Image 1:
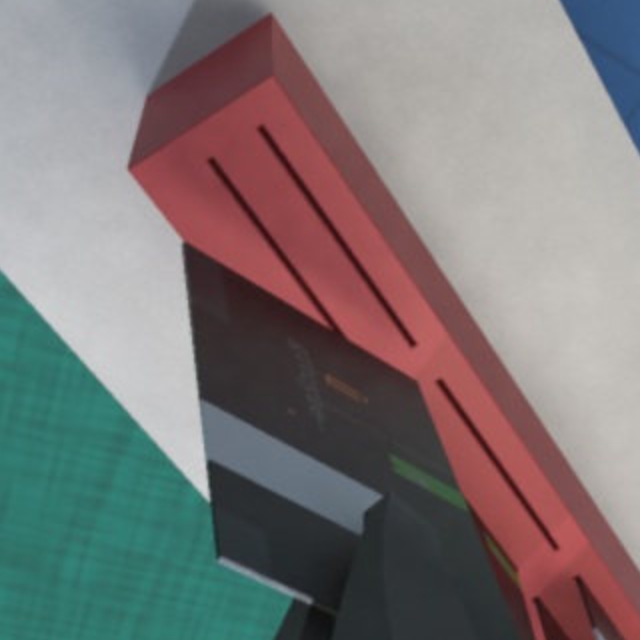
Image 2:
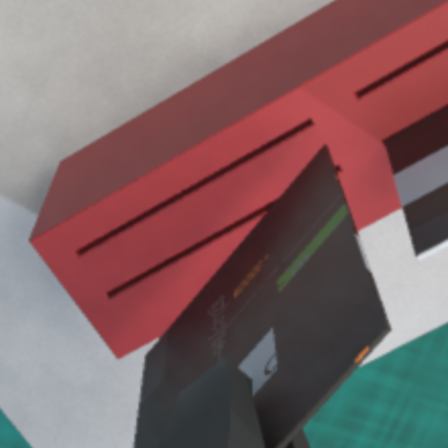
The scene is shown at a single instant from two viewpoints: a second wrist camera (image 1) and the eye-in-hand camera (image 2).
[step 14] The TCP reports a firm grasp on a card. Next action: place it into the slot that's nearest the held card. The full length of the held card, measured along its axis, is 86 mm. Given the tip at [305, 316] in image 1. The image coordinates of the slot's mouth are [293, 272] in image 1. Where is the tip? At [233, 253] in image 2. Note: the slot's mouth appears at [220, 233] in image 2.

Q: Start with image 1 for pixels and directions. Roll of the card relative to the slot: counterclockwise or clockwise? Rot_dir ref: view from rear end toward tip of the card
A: counterclockwise
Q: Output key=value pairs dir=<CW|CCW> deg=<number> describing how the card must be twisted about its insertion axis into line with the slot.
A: dir=CW deg=19.8
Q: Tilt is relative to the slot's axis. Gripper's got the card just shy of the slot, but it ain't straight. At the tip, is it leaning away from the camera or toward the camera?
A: Toward
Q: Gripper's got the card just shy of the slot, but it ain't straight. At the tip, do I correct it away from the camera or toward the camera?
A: Away
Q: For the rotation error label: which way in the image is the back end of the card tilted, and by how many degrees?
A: Right, 5.8°
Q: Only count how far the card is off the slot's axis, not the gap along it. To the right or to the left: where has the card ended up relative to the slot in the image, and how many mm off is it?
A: To the right, 1.8 mm
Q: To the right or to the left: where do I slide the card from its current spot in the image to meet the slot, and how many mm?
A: To the left, 1.8 mm
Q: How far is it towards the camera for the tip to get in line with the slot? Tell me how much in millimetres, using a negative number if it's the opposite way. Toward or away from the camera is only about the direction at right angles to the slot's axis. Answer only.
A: 2.9
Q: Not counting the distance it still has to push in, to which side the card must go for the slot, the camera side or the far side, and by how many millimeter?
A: To the camera side, 2.9 mm.
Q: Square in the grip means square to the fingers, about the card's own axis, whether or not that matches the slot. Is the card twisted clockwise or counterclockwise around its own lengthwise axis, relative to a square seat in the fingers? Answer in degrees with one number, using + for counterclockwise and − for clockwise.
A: 6.6
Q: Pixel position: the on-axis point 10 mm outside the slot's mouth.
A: [294, 295]
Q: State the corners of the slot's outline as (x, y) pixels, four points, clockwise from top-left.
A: [210, 165], [216, 161], [368, 367], [363, 370]
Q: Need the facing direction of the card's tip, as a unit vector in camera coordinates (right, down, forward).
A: [-0.19, -0.55, 0.81]
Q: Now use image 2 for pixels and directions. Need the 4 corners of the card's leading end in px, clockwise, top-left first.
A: [319, 149], [323, 152], [153, 352], [149, 349]
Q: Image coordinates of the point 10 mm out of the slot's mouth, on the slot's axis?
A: [219, 255]
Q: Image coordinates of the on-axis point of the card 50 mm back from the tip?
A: [238, 364]
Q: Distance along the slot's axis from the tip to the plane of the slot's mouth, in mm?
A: 13.1 mm
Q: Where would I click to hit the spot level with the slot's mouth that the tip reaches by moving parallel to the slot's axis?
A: [234, 225]
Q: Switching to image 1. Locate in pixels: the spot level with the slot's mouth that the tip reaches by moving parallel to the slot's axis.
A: [303, 285]
